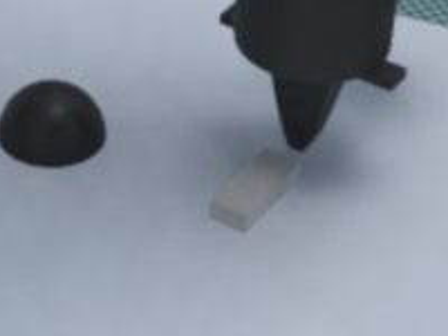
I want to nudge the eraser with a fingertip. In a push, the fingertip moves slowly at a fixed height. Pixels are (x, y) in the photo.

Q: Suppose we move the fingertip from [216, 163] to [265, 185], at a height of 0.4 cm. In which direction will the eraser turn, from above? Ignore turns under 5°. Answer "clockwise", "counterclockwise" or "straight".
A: clockwise
